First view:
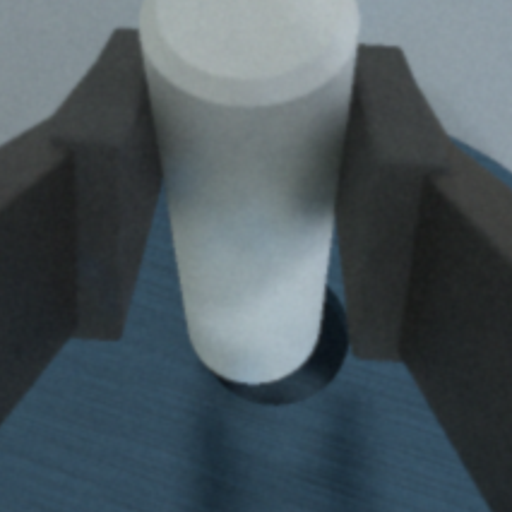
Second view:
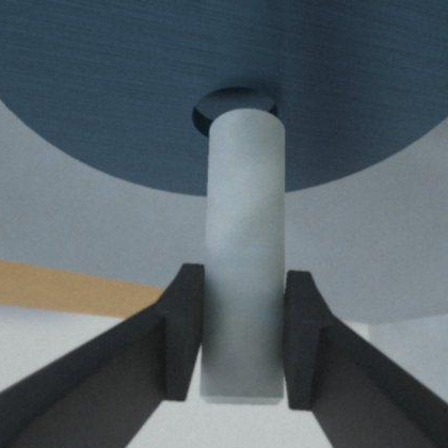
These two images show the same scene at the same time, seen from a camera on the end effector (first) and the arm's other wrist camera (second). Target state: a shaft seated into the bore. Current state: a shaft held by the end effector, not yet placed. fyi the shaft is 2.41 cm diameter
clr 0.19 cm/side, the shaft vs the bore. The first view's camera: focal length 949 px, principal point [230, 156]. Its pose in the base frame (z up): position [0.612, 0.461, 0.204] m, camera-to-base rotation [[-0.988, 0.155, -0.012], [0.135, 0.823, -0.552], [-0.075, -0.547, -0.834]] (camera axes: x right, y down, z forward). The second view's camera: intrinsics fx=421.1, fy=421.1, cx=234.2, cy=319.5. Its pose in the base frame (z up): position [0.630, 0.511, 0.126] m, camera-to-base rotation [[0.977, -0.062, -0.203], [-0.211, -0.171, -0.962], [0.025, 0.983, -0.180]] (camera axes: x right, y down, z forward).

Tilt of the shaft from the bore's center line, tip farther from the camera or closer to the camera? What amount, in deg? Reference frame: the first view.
1° farther

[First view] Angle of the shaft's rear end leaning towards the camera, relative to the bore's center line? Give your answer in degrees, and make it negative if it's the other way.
+1

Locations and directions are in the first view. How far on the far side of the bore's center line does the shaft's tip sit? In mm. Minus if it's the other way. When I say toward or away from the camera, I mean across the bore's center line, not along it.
+0.6
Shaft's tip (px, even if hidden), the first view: [253, 323]
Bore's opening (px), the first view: [275, 332]
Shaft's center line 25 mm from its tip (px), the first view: [252, 263]
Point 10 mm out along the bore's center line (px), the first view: [273, 310]
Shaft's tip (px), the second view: [247, 128]
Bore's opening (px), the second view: [235, 118]
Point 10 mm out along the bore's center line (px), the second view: [235, 146]
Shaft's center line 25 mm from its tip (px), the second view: [245, 200]
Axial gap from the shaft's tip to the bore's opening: 3.9 mm
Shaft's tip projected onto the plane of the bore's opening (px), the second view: [247, 117]
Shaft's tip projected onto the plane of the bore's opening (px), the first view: [254, 332]
